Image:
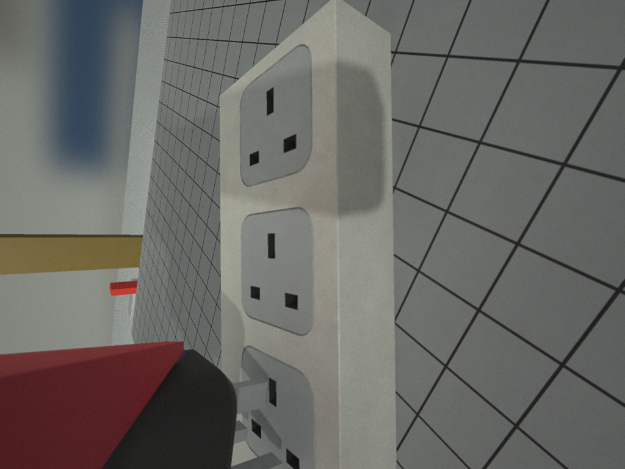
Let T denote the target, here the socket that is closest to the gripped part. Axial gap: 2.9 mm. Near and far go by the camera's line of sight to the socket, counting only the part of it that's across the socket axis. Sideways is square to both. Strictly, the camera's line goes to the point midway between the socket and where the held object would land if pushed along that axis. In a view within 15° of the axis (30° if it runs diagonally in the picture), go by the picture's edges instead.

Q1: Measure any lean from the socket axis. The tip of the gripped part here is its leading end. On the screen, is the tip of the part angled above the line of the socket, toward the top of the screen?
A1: No
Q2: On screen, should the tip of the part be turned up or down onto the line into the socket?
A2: up
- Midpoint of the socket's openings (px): (272, 414)
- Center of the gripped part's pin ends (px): (262, 415)
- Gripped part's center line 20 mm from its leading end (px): (203, 431)
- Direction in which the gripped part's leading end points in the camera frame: [0.76, 0.13, 0.63]
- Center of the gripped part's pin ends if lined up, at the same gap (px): (265, 417)
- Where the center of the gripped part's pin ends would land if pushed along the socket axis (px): (270, 412)
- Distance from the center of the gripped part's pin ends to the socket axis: 1.7 mm
